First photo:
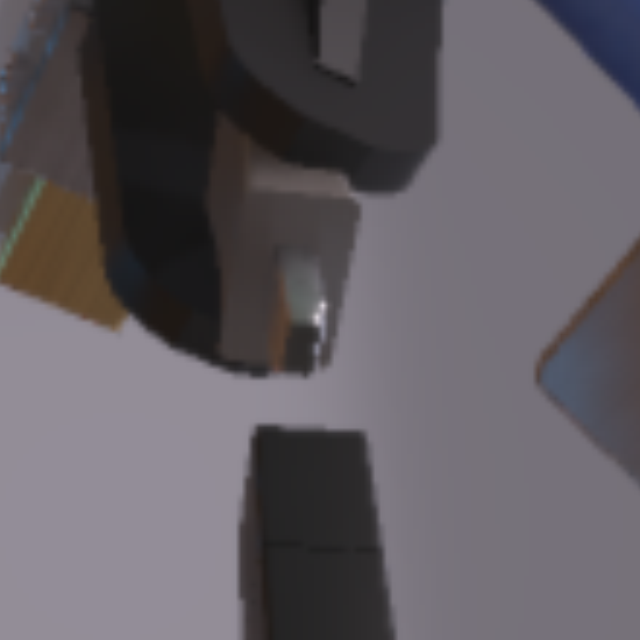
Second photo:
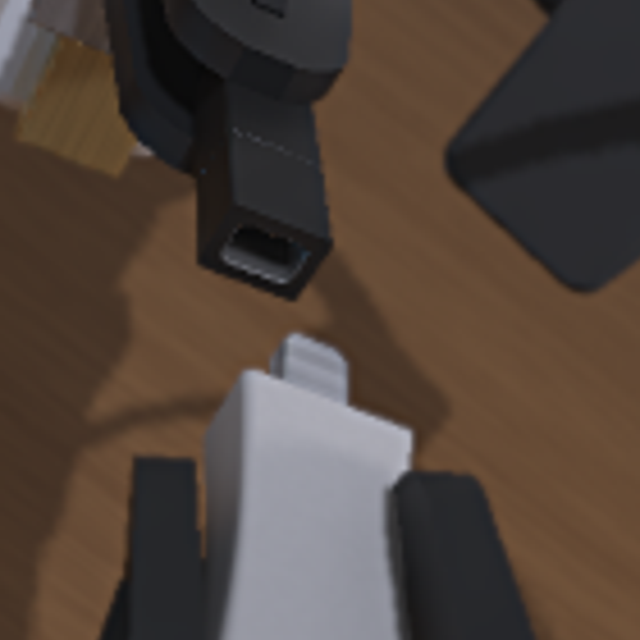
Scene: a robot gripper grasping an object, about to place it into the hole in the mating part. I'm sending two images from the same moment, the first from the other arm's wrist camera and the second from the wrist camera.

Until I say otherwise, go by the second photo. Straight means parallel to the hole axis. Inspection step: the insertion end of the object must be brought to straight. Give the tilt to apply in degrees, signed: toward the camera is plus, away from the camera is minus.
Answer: 2°
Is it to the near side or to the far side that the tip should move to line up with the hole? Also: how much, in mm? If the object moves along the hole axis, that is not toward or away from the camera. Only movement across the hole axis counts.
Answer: 1 mm to the near side
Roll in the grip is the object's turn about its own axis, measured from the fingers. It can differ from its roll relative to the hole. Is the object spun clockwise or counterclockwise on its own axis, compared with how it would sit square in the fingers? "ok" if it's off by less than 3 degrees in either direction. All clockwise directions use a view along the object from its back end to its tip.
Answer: Clockwise
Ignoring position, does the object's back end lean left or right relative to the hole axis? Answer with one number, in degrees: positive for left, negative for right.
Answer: 5
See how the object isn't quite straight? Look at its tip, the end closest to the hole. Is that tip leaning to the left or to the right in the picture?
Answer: Right
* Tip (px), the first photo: [300, 349]
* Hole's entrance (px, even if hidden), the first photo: [300, 490]
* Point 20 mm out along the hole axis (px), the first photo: [284, 304]
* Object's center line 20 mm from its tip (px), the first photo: [276, 215]
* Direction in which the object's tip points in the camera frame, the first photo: [0.00, 0.55, -0.83]
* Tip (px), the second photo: [308, 350]
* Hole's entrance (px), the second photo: [264, 254]
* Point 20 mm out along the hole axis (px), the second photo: [279, 433]
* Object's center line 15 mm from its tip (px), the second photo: [304, 497]
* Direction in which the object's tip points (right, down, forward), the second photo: [0.14, -0.63, 0.76]
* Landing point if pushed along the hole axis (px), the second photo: [299, 265]
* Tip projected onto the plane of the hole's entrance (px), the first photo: [310, 449]
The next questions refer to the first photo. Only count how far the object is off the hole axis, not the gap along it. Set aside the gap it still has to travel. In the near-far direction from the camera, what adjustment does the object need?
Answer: Move it farther from the camera.
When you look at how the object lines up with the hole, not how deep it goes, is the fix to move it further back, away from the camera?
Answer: Yes
